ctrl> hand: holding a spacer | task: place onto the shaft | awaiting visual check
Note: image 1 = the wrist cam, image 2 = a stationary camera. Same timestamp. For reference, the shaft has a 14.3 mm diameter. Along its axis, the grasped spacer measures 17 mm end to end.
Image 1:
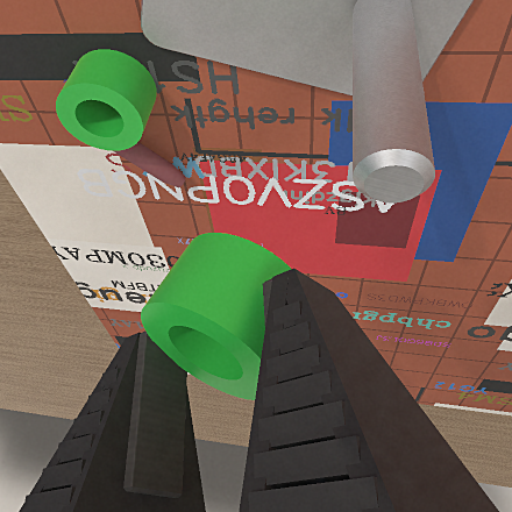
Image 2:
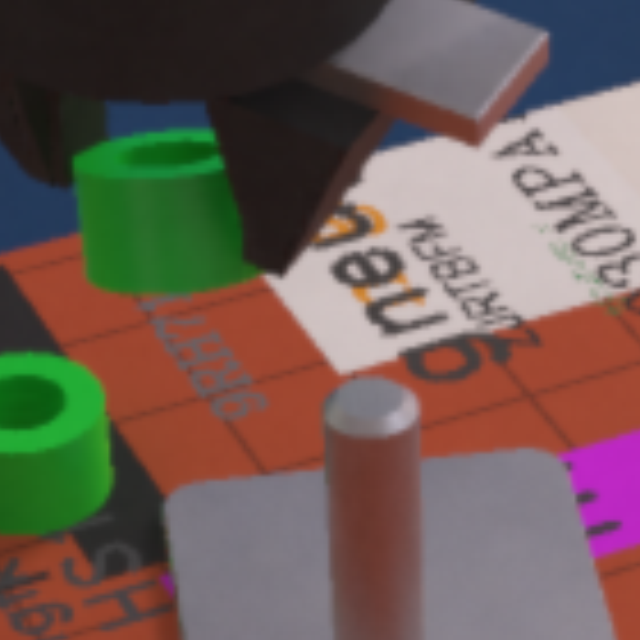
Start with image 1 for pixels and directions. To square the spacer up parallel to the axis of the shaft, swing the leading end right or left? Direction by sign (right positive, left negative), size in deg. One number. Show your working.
Leading end at (247, 281)
10 mm back along its center line: (223, 320)
If it were straight, that would be at (240, 327)
The difference has a component of 16.4 px left
At about 5.2 px/mm, that's 16.4 / 5.2 = 3.2 mm
Its tail end leans asin(3.2 / 10) = 19° that way, so its leading end points right
So: -19

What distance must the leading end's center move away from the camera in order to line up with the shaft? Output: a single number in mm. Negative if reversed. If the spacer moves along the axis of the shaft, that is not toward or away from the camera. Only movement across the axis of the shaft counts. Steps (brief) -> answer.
Image 1: leading end at (247, 281), shaft at (393, 184)
Image 2: leading end at (180, 269), shaft at (370, 397)
Let g be the gap along the axis, d the offset away from image 1's camera, and s the offset to the right in image 1
s ≈ -26.3 mm
In image 1 it looks 17.6 mm out along the axis: 0.76 g + 0.64 d + 0.12 s = 17.6
In image 2 it looks -27.2 mm across the axis (right is positive): -0.92 d + 0.39 s = -27.2
Solving: g = 11.8 mm, d = 18.4 mm
So: -18.4

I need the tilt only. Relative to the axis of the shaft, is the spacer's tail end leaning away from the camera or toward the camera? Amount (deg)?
Toward, 5°
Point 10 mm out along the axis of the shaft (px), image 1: (396, 229)
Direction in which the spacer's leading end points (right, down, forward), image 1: [0.48, -0.64, 0.60]
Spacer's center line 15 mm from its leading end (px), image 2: (170, 169)
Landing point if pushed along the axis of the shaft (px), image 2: (185, 334)
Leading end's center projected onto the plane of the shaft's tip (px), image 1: (254, 233)
